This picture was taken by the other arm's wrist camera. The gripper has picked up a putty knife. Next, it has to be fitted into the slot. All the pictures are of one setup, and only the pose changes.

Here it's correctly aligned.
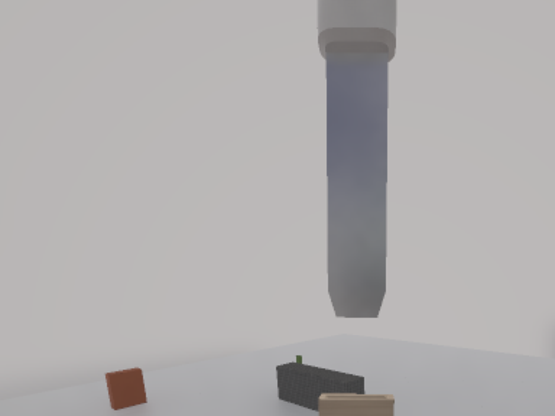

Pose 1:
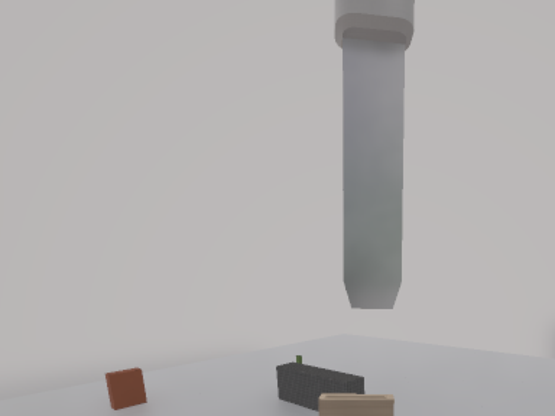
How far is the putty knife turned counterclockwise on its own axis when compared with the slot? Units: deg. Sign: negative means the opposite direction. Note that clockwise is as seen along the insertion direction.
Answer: 7.7
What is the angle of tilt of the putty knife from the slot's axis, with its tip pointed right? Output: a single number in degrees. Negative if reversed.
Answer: 0.0
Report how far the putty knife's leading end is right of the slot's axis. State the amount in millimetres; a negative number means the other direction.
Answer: 4.6
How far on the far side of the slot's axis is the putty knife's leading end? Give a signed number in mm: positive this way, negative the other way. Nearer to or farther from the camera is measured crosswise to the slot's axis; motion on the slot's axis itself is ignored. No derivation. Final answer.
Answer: -0.7

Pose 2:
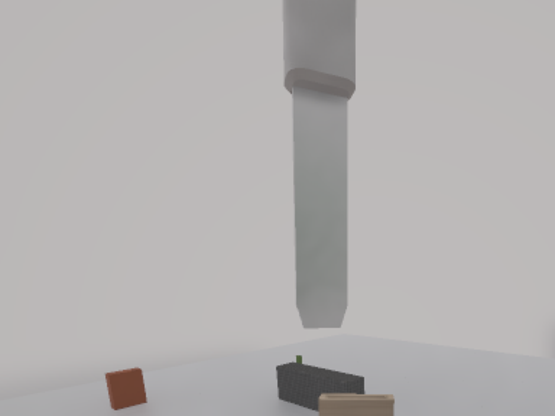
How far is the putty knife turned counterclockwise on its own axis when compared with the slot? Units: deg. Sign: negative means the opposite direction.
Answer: 21.6
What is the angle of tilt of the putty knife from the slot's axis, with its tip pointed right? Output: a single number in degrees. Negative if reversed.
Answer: 0.0
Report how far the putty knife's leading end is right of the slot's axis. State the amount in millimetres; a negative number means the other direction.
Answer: -11.1
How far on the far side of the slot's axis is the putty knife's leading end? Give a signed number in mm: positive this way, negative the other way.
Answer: 13.1

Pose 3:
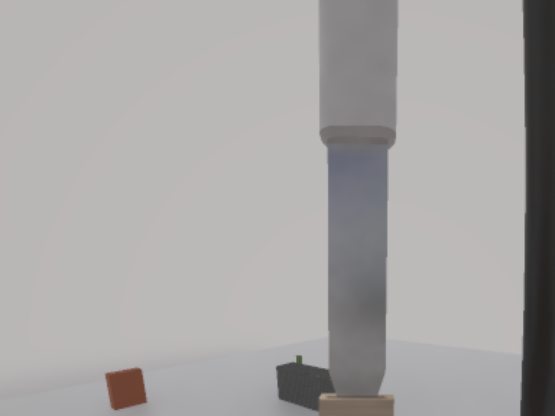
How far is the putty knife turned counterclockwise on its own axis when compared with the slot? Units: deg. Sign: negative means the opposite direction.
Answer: 0.0
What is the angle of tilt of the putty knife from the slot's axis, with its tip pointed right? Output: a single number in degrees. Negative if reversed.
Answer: -0.2
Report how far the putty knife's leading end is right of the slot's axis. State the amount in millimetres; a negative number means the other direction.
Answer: 0.1
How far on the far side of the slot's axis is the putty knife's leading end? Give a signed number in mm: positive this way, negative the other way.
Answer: -0.4

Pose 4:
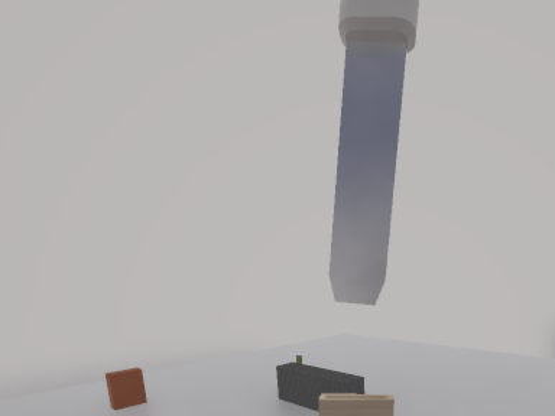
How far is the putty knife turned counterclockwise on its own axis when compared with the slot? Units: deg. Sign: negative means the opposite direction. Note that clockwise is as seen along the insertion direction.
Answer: -6.5
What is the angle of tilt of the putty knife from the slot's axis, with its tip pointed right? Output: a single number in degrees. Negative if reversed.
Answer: -4.8
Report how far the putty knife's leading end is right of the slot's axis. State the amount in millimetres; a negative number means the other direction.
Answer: -0.6
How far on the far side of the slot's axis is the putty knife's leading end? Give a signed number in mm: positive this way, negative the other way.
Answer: 2.3

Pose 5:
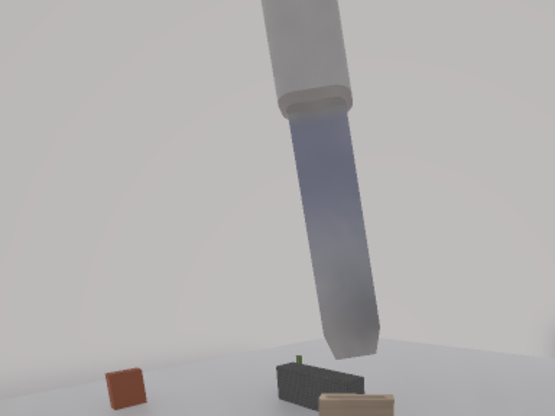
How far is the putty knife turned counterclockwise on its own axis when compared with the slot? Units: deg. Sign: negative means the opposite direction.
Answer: 0.0
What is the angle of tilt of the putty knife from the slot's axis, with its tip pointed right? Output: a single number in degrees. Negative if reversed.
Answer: 9.0
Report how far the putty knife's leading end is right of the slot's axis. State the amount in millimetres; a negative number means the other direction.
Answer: -0.2
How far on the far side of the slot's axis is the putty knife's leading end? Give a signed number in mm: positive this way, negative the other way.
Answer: -0.1

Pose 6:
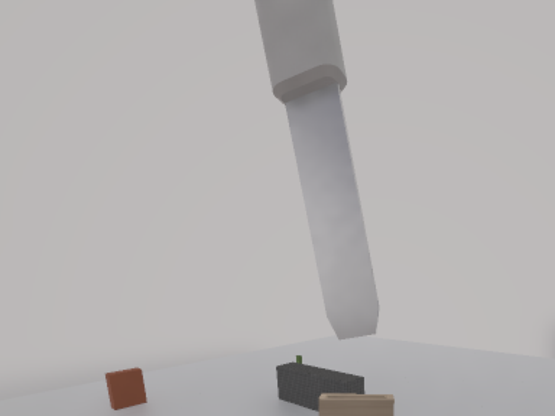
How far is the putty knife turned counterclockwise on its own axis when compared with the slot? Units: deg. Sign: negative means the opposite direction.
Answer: -16.9
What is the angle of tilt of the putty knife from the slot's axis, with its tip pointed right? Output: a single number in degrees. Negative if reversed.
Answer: 10.8
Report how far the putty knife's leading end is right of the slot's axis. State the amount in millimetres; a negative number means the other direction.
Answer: 0.2
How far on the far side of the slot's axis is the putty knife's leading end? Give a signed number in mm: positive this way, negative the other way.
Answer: 5.2

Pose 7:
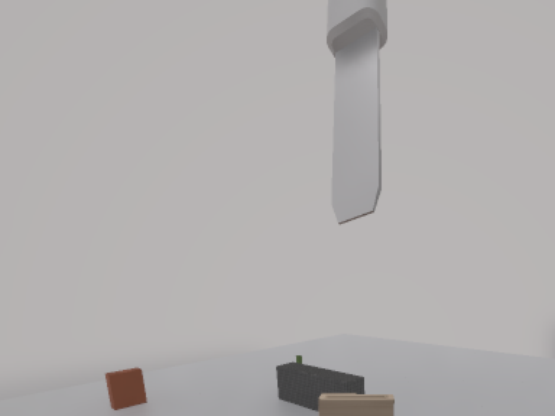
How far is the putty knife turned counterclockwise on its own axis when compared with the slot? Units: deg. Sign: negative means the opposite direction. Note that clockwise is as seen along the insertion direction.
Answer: -28.8
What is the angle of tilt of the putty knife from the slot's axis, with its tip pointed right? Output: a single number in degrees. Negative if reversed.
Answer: -0.3
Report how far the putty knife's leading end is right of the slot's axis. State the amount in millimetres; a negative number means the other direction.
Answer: -0.4
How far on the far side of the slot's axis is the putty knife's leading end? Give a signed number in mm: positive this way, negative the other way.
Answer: 4.8
